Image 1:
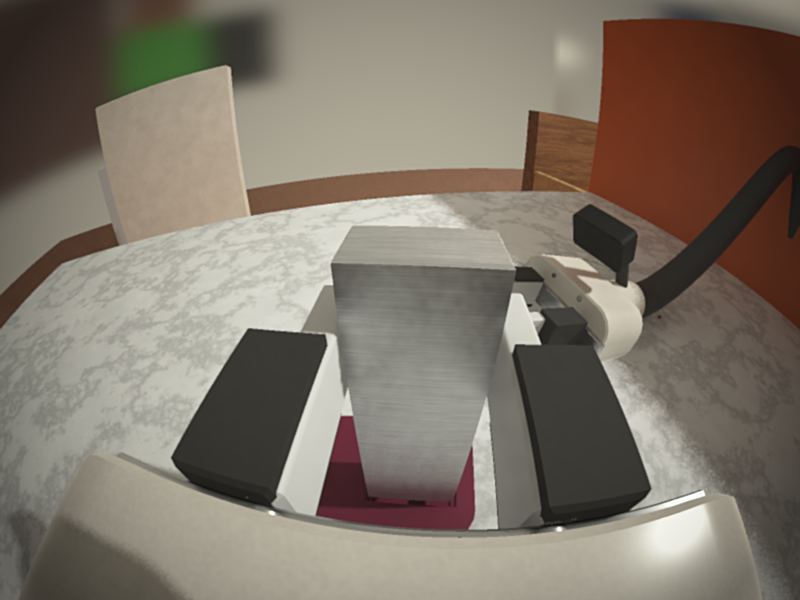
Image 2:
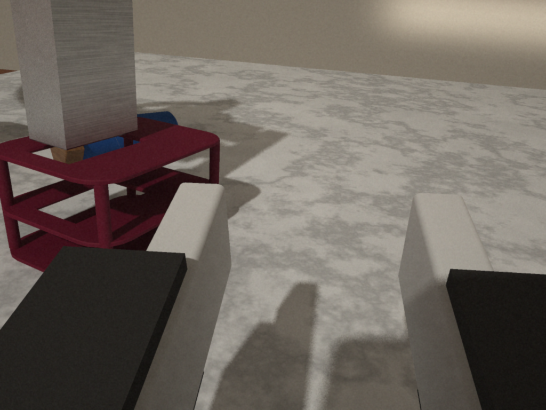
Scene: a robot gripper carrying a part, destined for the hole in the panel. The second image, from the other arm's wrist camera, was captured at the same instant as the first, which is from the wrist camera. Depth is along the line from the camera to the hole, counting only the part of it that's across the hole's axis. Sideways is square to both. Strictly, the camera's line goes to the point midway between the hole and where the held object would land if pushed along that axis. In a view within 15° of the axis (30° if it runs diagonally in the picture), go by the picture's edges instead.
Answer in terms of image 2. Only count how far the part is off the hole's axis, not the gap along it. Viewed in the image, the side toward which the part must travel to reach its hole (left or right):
Right
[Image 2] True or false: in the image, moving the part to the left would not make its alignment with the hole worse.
False
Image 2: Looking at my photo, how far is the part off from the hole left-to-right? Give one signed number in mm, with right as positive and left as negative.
-0.8 mm
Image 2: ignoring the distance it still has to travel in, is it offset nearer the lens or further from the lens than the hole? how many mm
further from the lens, 1.0 mm
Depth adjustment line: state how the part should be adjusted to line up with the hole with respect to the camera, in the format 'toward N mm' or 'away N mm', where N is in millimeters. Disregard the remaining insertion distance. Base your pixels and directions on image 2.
toward 1.0 mm
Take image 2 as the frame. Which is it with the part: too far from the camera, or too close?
Too far from the camera, 1.0 mm.
